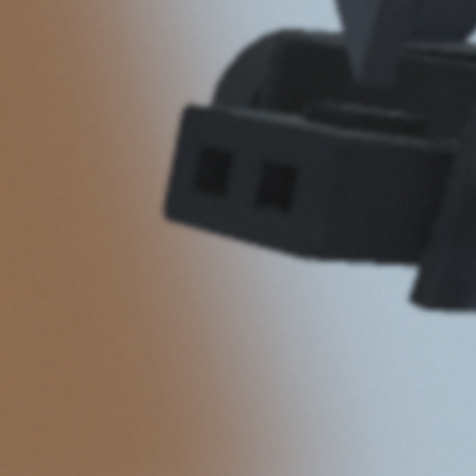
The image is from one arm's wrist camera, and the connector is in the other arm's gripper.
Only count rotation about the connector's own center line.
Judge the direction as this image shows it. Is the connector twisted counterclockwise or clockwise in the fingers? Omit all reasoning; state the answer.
counterclockwise
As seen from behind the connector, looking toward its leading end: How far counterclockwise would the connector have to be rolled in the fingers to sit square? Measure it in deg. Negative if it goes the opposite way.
7
